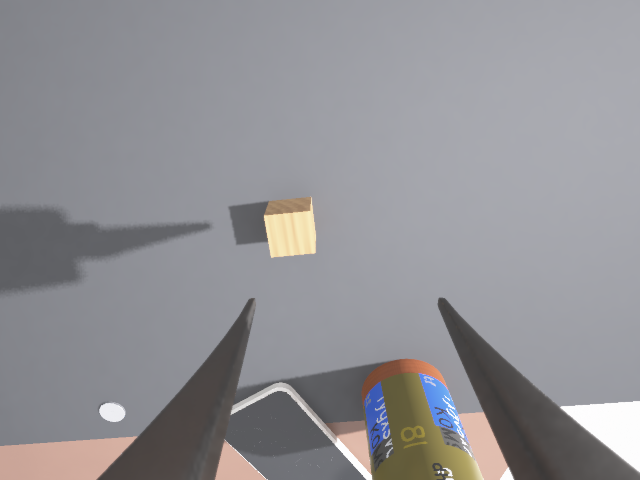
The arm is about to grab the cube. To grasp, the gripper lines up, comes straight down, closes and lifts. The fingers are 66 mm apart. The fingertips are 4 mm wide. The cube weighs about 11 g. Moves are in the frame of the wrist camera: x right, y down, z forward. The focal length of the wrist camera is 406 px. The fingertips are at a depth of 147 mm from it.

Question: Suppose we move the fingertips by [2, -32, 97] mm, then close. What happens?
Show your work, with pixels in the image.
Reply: Open fingertips: [285, 223] and [395, 223]
Their height above the table: 14 mm
Way in: a finger hits the cube at [282, 228].
Answer: A finger hits the cube on the way in.

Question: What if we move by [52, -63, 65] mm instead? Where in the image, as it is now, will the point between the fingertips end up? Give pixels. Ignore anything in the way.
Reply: [438, 162]

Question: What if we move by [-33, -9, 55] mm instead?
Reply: [272, 267]

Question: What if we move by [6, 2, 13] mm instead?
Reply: [359, 301]

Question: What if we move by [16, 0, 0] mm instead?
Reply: [391, 301]

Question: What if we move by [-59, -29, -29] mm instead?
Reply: [149, 215]

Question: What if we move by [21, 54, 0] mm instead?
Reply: [404, 450]

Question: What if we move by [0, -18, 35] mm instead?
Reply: [341, 250]

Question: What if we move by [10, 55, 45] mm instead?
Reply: [361, 403]
